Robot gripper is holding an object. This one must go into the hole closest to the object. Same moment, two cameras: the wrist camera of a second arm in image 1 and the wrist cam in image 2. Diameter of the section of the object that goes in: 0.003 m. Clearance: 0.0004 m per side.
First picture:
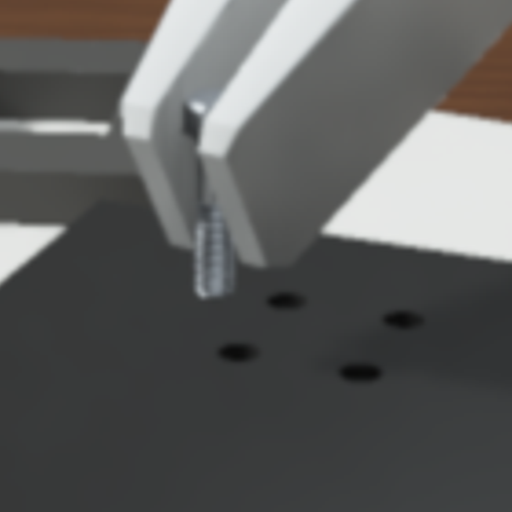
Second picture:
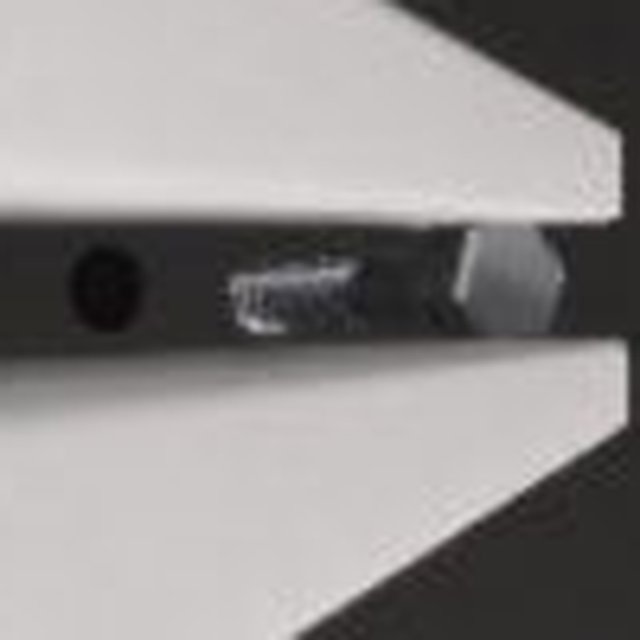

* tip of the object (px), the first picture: (213, 290)
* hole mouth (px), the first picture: (238, 352)
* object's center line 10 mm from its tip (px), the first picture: (215, 177)
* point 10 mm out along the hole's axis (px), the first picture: (239, 242)
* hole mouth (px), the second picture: (106, 288)
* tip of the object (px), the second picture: (256, 297)
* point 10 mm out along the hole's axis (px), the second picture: (239, 285)
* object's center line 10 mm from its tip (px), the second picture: (404, 288)
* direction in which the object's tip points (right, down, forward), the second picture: [-0.65, 0.03, 0.76]
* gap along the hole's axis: 6.7 mm
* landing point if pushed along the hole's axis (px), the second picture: (168, 298)
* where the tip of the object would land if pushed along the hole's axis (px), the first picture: (214, 363)
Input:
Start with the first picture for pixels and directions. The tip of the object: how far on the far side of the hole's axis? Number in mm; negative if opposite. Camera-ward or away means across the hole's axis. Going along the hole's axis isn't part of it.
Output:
-2.2
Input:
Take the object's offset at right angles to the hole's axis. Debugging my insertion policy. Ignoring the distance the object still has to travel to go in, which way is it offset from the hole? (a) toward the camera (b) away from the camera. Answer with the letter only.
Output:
a
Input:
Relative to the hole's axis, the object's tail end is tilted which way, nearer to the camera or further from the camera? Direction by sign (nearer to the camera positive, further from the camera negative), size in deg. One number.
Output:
1
